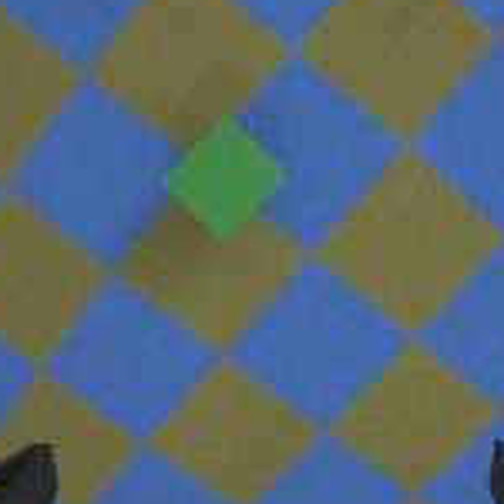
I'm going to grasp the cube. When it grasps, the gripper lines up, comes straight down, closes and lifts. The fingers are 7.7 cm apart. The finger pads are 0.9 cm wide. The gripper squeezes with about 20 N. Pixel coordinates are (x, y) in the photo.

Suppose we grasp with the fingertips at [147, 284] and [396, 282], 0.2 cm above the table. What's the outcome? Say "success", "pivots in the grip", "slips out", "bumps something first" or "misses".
misses
